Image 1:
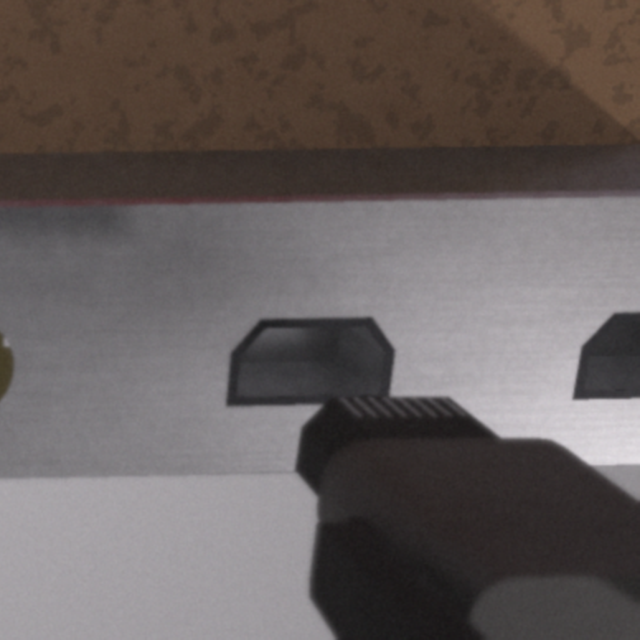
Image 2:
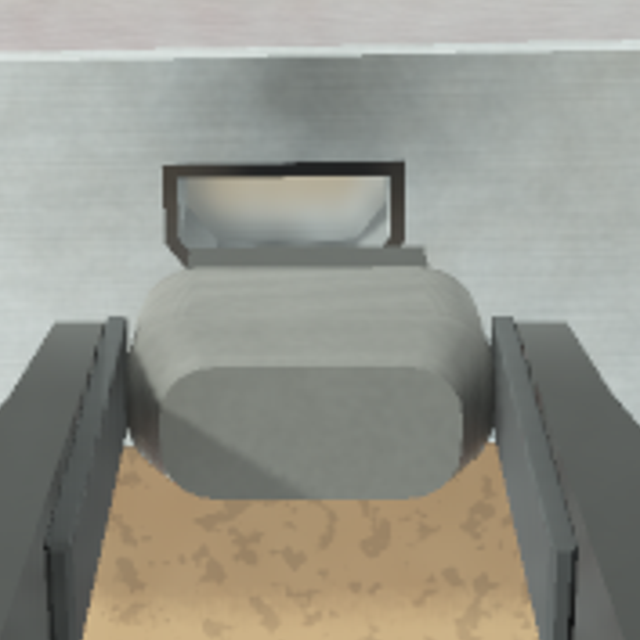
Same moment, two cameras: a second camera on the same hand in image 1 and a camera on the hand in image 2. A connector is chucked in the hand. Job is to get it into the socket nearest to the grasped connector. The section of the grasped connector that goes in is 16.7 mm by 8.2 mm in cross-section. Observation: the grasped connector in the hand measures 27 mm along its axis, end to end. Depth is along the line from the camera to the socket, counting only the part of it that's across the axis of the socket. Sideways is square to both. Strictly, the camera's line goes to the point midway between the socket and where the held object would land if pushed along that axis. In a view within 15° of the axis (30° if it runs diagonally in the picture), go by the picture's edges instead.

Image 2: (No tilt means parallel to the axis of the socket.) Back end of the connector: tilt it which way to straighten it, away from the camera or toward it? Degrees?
Away from the camera, 3.0°
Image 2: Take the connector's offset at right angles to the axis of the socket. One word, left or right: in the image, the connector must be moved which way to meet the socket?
left
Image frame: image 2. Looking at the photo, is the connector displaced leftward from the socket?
No
